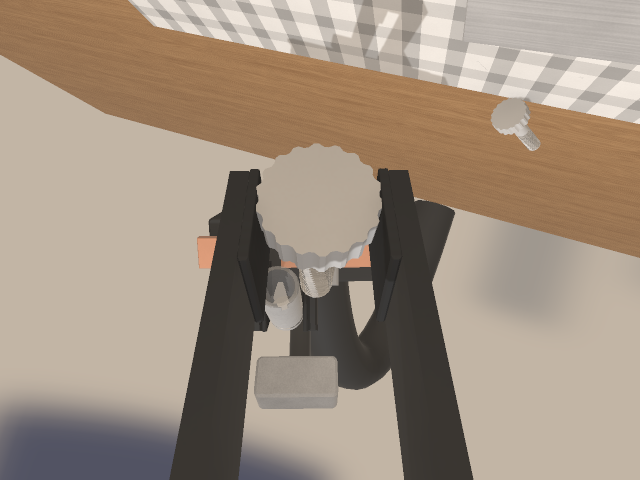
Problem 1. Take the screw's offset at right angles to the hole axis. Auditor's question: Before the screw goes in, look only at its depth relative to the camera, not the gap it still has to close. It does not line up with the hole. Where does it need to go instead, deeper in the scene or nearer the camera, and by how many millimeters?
Deeper in the scene, 3 mm
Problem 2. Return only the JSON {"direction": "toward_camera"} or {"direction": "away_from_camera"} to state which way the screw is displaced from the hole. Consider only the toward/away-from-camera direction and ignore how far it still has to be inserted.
{"direction": "toward_camera"}
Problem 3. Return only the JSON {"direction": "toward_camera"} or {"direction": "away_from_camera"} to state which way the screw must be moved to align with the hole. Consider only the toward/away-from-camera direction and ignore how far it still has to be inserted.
{"direction": "away_from_camera"}
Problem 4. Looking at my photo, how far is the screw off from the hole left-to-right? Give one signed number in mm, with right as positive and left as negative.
+12 mm
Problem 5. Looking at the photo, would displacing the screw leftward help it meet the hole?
Yes
